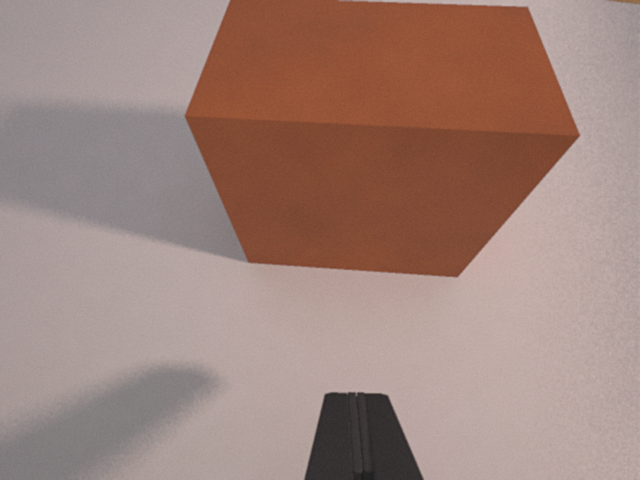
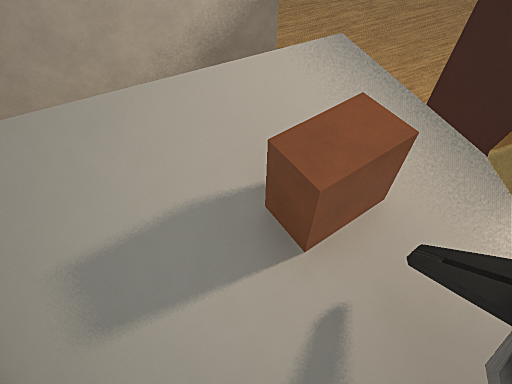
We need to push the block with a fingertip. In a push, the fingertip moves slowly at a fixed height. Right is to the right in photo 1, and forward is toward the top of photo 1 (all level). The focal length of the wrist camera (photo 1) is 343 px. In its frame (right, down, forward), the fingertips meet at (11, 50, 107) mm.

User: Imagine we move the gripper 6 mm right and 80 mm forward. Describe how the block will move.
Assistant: It slides along with almost no turn.

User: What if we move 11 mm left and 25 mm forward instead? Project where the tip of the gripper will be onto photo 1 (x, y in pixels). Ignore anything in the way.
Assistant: (320, 319)

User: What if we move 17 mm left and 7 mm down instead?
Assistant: (300, 401)

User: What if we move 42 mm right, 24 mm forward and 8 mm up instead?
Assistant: (483, 315)

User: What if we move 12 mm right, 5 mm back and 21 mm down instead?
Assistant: (383, 420)

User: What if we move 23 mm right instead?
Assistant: (428, 399)

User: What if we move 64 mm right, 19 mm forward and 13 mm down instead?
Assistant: (523, 347)

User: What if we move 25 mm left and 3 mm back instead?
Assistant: (275, 411)
